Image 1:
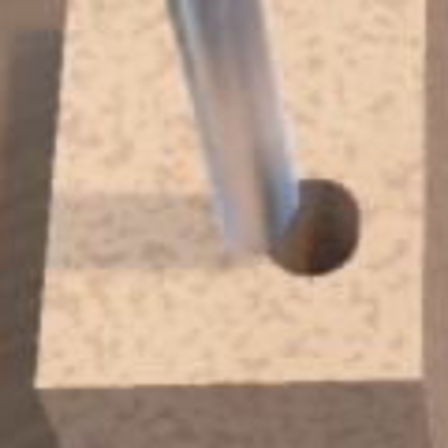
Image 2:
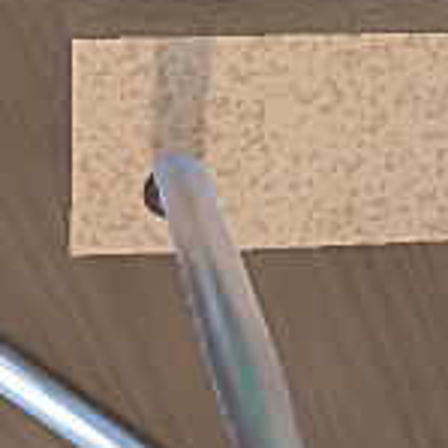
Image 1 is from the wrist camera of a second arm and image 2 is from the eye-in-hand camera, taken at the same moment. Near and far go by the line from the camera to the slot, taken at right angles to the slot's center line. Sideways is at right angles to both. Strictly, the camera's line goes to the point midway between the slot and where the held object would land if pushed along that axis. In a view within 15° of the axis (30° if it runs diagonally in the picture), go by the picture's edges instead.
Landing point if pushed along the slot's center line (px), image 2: x=176, y=163
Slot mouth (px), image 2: x=177, y=191
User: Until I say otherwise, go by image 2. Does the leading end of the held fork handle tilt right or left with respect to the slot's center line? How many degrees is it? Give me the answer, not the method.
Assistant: Right, 2°
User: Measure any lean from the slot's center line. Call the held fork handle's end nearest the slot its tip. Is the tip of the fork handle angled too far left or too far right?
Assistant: Too far right
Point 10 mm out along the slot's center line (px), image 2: x=188, y=215
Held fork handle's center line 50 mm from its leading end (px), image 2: x=228, y=316
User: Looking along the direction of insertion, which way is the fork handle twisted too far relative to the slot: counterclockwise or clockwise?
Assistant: clockwise
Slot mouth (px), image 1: x=312, y=227
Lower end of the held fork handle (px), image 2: x=177, y=164
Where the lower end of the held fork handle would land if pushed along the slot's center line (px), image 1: x=263, y=231
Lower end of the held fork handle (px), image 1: x=262, y=229
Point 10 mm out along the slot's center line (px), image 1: x=300, y=168
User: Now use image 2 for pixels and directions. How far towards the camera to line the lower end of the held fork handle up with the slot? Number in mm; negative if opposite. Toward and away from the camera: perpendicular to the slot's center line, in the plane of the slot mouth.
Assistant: -5
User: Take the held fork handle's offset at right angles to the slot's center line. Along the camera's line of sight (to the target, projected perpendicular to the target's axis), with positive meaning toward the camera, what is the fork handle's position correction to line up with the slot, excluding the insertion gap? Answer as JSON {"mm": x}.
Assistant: {"mm": -5}
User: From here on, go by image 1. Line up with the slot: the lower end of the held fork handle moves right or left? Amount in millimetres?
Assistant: Right, 5 mm
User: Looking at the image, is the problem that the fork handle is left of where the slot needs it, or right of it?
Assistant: It's left of it.
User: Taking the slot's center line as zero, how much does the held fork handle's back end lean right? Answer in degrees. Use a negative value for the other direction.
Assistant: 1
